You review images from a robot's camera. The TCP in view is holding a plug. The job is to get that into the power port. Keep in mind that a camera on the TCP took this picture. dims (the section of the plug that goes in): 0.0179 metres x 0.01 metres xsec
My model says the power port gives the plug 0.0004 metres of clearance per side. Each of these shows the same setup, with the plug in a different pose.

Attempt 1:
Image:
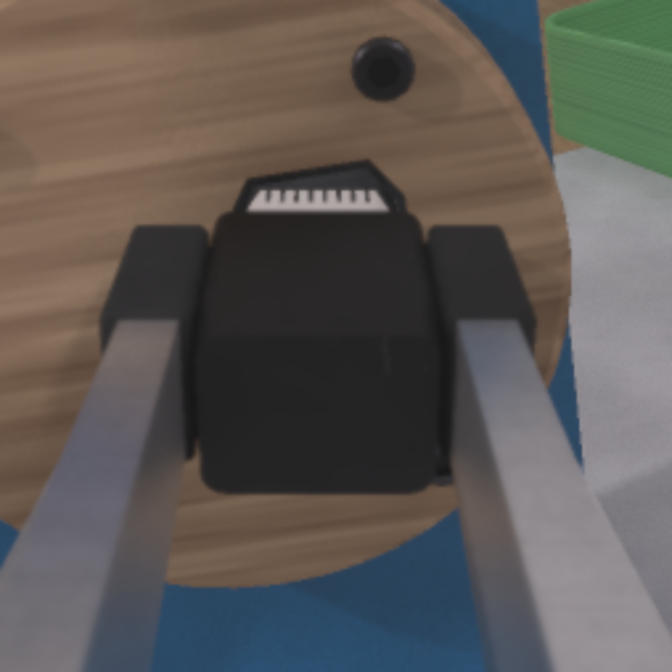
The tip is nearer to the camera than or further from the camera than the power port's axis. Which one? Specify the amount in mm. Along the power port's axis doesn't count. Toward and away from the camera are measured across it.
Nearer, 0.2 mm
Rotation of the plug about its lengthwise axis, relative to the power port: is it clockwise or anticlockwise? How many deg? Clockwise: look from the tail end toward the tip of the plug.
Clockwise, 10°
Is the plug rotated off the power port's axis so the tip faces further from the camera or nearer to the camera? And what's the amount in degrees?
0°
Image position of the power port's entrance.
[317, 220]

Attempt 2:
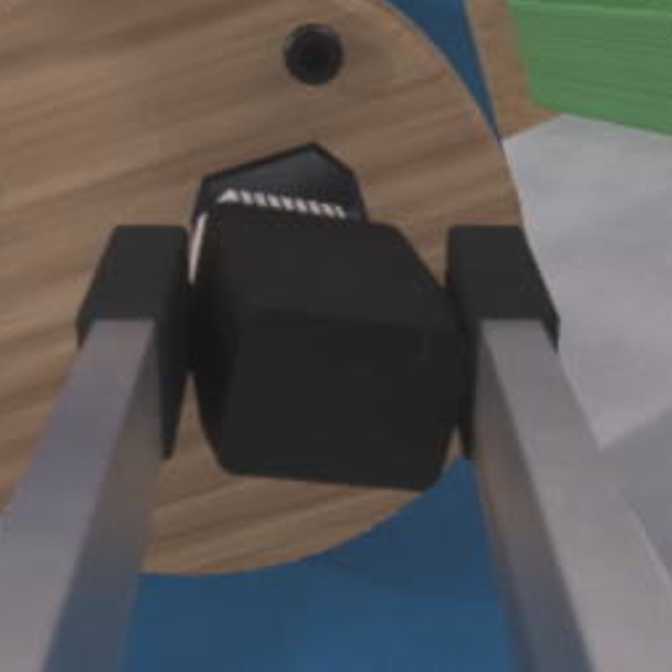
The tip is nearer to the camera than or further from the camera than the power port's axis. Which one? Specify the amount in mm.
Nearer, 0.3 mm
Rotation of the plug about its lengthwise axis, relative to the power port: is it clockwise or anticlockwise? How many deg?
Clockwise, 30°
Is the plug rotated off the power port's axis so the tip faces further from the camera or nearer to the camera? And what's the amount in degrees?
Further, 2°
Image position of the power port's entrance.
[275, 206]

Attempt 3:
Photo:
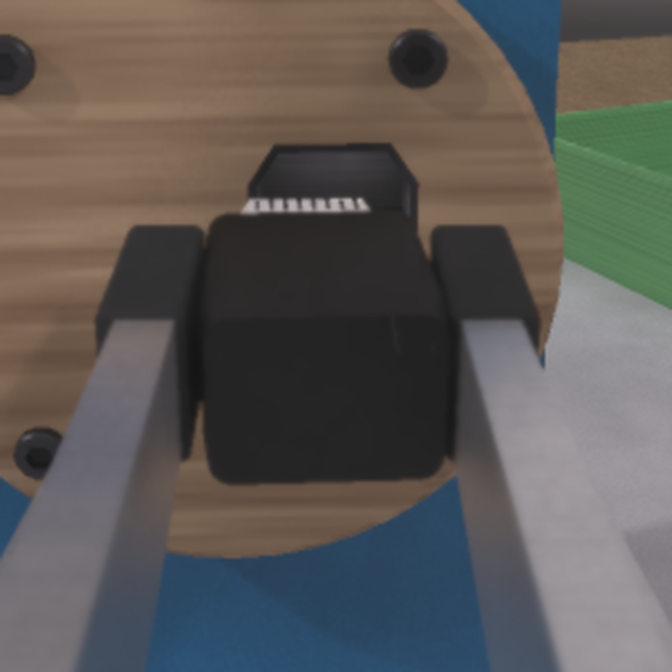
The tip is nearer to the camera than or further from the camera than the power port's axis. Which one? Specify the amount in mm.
Further, 2.0 mm
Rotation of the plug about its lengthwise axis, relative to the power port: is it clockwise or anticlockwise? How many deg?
Clockwise, 1°
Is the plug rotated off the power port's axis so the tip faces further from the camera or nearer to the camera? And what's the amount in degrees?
Nearer, 1°
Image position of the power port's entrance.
[333, 195]
